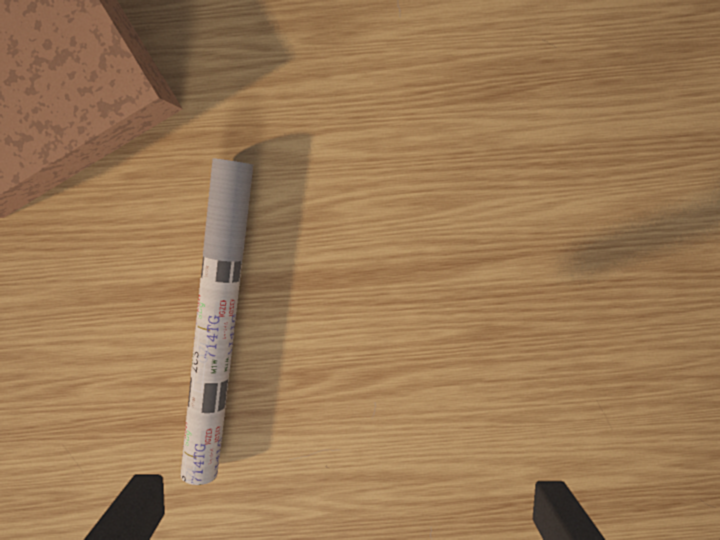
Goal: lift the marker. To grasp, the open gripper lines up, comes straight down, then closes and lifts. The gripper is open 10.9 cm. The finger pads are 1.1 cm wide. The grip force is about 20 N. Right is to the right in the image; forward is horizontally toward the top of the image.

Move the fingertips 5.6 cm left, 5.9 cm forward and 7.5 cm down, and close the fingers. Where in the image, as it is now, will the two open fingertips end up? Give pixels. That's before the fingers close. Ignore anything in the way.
(90, 261) and (347, 267)

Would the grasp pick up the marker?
Yes

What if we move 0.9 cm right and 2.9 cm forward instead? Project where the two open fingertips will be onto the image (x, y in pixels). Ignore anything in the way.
(191, 402) and (570, 409)

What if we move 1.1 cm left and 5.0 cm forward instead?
(115, 330) and (505, 338)
